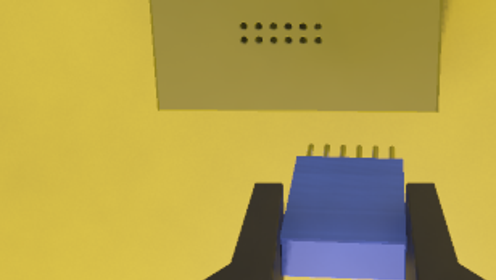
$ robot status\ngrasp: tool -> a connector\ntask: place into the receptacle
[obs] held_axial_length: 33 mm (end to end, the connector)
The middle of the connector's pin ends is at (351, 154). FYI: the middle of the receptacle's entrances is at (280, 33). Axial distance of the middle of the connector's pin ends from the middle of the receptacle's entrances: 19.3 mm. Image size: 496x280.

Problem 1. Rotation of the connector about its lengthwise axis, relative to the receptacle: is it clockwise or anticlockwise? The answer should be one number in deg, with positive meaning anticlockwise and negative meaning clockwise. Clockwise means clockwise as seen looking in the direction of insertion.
0
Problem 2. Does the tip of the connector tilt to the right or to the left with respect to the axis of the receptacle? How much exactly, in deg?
Right, 2°
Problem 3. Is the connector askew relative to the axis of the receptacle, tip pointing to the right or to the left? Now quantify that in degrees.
Right, 2°
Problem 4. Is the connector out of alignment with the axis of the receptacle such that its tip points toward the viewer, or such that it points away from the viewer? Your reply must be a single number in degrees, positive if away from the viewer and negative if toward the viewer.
-1
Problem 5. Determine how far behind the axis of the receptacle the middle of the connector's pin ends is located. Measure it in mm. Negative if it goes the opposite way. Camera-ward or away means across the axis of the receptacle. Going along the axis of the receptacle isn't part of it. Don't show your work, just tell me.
18.0
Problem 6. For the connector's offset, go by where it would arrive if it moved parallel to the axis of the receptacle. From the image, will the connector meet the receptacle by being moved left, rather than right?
Yes
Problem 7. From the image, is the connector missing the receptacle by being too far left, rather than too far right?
No
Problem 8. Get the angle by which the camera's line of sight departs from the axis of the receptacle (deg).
24°
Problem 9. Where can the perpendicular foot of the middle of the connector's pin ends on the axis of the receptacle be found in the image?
(271, 69)
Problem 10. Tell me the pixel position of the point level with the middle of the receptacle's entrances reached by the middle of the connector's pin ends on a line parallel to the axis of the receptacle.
(352, 110)
